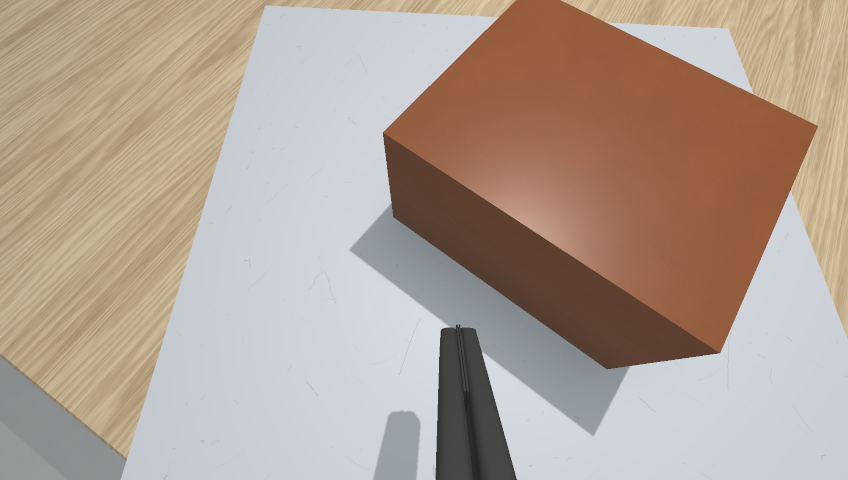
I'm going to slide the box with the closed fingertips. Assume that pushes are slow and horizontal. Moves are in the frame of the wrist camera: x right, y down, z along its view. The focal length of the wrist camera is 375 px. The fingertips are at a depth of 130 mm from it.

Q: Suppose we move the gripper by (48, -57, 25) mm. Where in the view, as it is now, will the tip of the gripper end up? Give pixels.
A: (567, 184)

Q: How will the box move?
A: It slides along with almost no turn.
